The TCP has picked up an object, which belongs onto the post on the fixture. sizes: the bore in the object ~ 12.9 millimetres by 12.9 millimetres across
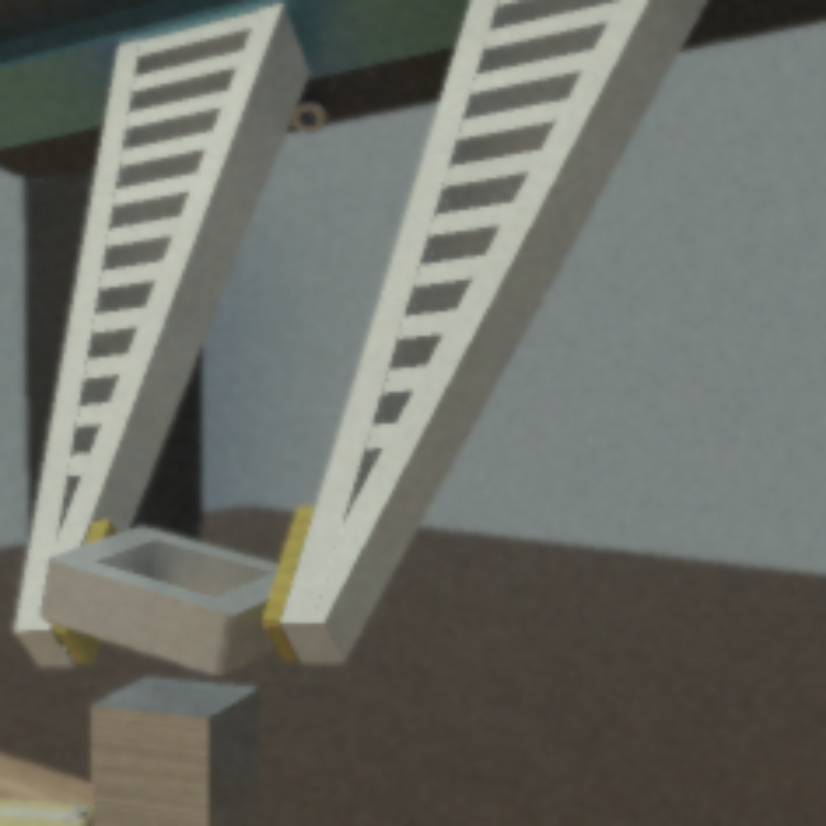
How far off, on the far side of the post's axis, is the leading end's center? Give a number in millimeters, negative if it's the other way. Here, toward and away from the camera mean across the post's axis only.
0.7

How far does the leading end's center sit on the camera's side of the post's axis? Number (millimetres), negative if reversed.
-0.7

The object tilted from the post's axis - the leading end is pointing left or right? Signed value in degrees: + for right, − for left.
-11

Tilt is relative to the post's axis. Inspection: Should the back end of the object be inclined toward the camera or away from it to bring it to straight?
The back end should be inclined 5° away from the camera.

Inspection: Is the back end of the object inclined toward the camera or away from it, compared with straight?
The back end is inclined 5° toward the camera.

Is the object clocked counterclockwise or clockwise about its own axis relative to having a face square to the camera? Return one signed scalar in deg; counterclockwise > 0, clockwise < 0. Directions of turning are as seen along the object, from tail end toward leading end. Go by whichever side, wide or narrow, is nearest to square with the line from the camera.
-24

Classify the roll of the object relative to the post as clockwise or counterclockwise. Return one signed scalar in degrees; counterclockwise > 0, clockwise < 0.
-2

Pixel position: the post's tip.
[175, 696]

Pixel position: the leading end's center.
[172, 626]

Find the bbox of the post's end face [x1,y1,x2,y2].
[90, 676, 259, 718]

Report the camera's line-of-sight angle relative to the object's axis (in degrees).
73 degrees

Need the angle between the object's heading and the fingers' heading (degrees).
52 degrees

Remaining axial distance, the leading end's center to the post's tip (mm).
6.9 mm

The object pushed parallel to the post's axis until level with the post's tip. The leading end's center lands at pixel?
[173, 694]

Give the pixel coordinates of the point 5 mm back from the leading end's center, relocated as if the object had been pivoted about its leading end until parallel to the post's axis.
[172, 576]
